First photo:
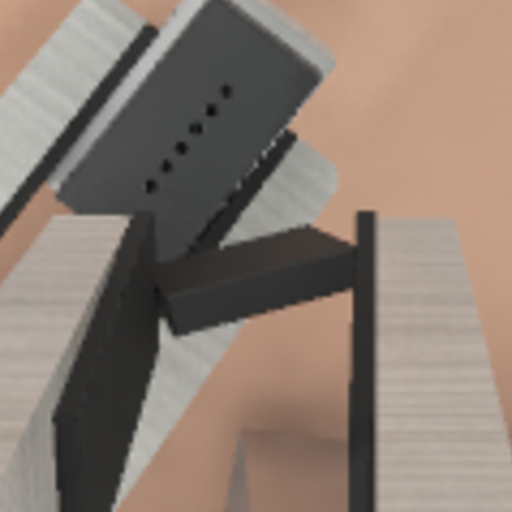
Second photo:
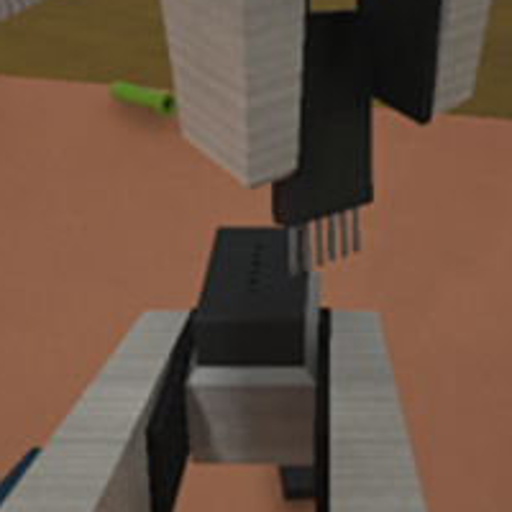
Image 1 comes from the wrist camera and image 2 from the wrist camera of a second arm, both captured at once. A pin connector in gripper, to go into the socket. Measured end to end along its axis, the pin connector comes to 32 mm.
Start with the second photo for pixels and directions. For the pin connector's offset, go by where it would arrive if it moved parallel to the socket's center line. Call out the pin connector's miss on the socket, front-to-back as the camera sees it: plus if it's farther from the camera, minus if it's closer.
-7.2 mm

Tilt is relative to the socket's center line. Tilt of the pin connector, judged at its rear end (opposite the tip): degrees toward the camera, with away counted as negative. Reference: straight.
-12°

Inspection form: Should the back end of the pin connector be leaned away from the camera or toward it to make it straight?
The back end should be leaned 12° toward the camera.

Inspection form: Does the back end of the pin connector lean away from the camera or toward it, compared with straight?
The back end leans 12° away from the camera.

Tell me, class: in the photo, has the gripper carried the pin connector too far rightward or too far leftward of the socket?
It has carried it too far rightward.

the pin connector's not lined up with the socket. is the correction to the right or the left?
to the left
